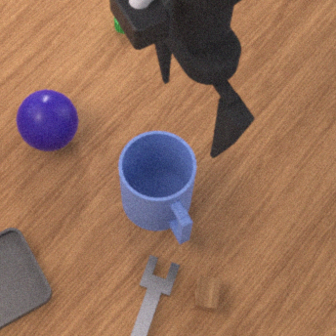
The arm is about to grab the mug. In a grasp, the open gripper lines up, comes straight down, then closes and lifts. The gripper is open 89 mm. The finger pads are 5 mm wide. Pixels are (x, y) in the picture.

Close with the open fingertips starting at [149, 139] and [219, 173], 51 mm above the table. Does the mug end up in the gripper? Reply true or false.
false
